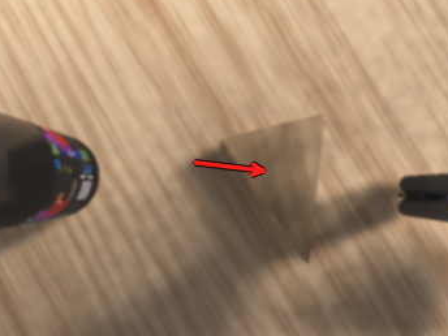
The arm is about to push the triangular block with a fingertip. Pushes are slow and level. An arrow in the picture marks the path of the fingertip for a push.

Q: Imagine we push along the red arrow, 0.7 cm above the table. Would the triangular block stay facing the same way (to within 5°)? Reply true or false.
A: false
